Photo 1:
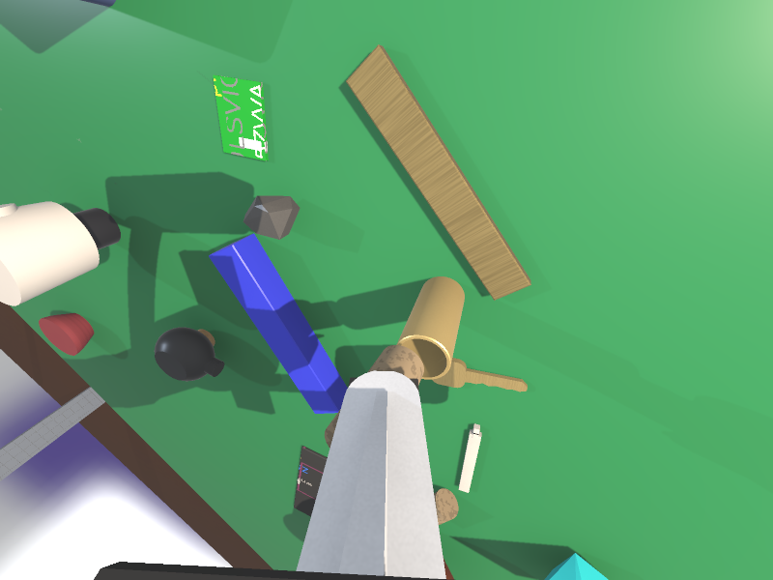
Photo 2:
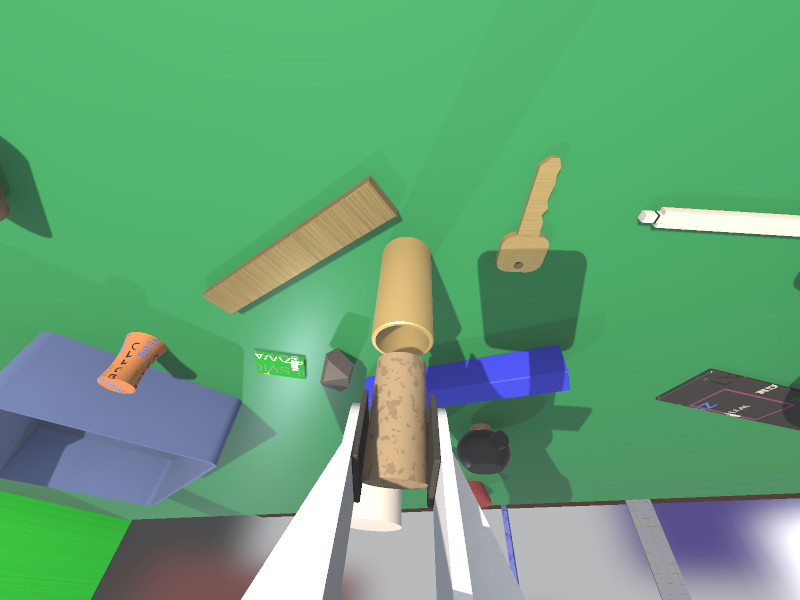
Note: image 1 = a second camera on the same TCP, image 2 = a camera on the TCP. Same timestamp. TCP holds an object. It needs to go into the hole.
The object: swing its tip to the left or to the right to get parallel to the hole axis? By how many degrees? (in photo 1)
6° left
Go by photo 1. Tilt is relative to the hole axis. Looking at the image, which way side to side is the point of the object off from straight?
Right
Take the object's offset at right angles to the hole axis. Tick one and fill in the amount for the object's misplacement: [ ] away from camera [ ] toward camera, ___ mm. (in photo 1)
Away from camera, 2 mm
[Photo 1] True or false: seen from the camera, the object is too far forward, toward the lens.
False
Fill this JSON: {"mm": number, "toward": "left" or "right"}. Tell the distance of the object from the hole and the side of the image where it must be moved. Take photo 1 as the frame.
{"mm": 6, "toward": "right"}
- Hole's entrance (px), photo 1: (421, 358)
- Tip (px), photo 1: (402, 363)
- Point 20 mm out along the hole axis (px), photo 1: (408, 400)
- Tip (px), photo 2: (401, 363)
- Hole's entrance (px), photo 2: (402, 342)
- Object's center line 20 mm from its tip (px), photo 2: (398, 422)
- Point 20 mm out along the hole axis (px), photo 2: (399, 396)
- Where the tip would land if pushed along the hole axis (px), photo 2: (402, 352)
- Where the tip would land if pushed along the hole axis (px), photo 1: (405, 355)
